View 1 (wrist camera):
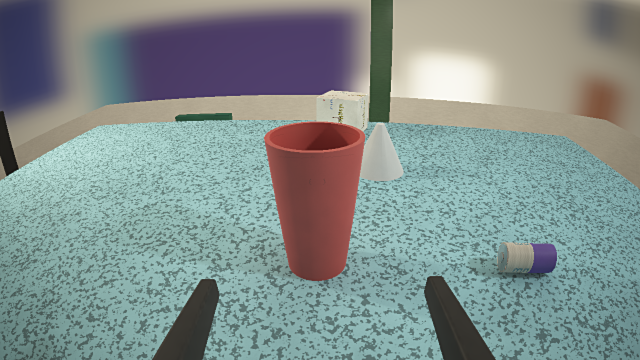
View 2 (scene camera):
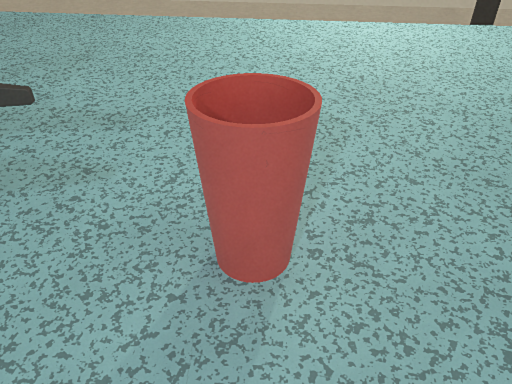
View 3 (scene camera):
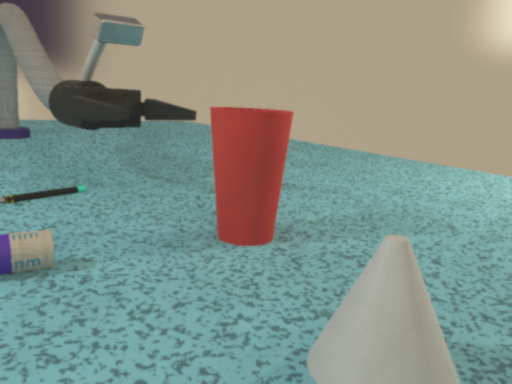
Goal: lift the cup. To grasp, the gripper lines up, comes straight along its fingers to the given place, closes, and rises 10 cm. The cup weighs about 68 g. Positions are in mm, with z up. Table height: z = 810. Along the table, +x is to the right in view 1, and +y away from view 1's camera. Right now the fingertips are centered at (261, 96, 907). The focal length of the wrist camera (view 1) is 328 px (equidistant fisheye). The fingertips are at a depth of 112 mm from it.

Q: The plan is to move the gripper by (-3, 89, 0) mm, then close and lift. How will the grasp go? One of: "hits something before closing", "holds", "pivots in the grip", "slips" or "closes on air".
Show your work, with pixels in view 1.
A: Open fingertips: (252, 180) and (380, 178)
Their height above the table: 97 mm
Way in: clear.
Between the pads: nothing. They close 9 mm short of it.
Answer: closes on air

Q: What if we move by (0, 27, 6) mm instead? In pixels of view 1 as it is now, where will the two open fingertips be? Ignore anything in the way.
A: (231, 231) and (411, 229)
